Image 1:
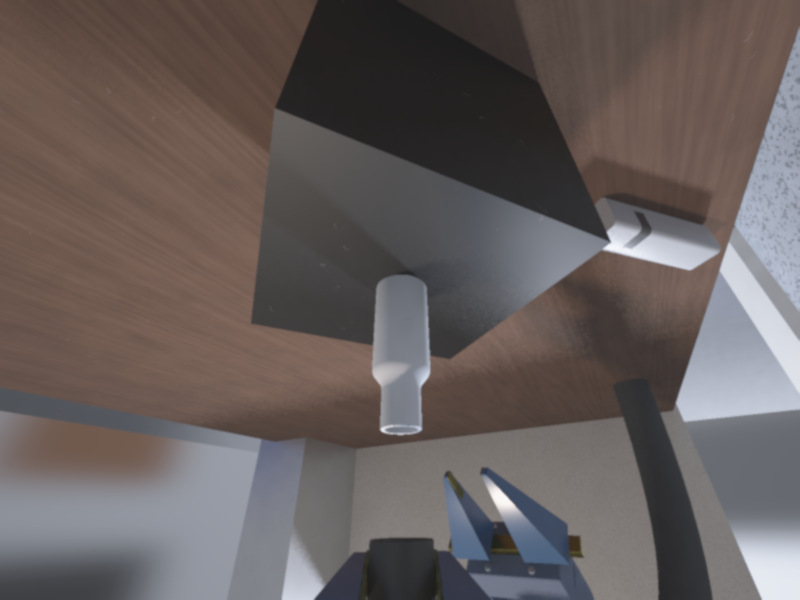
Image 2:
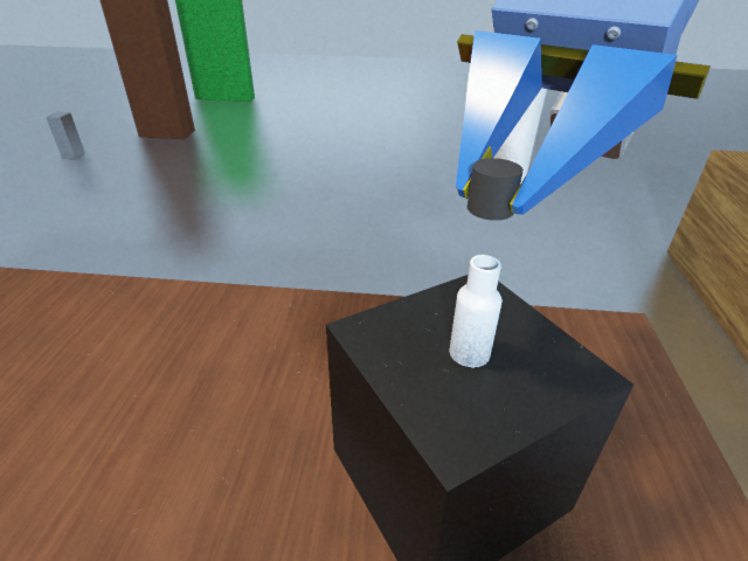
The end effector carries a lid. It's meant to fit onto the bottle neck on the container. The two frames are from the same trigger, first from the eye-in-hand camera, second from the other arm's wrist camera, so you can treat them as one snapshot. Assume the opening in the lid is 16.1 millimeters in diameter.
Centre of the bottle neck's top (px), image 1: (401, 430)
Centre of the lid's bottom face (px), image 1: (401, 538)
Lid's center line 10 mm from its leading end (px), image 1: (401, 581)
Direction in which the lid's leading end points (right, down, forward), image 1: [-0.01, -0.84, 0.54]
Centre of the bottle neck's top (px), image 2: (485, 262)
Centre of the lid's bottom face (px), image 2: (490, 209)
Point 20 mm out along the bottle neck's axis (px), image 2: (492, 225)
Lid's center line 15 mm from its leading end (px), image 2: (496, 175)
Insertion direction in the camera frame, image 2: [-0.01, 0.81, 0.59]
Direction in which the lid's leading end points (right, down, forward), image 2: [-0.01, 0.81, 0.59]
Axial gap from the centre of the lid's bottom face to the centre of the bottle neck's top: 31 mm
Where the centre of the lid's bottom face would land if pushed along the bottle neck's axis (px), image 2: (480, 269)
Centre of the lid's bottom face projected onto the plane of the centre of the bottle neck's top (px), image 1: (401, 434)

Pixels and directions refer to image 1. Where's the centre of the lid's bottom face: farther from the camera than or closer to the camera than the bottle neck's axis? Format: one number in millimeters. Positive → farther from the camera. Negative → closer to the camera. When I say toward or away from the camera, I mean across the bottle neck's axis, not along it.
6
